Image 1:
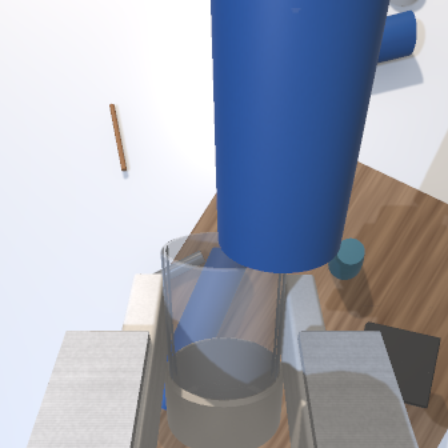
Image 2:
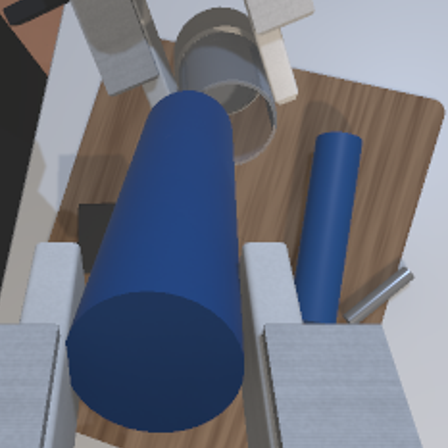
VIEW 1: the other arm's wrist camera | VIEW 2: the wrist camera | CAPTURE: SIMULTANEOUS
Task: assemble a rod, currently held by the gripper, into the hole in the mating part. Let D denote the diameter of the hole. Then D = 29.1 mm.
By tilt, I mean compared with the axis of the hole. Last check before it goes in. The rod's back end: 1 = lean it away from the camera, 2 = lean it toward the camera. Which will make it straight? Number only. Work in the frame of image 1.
1
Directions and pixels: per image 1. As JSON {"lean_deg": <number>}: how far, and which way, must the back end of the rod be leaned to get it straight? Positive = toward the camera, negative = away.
{"lean_deg": -15}
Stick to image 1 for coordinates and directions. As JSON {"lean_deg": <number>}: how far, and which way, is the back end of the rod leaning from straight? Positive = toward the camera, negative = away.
{"lean_deg": 15}
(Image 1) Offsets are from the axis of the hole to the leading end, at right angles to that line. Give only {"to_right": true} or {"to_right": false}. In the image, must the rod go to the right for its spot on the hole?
{"to_right": false}
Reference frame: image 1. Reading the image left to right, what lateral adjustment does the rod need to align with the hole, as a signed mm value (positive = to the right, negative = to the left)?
-13.1 mm
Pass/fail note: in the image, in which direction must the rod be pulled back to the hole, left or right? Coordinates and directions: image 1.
Left
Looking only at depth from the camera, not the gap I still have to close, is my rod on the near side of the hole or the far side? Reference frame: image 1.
It's on the near side.
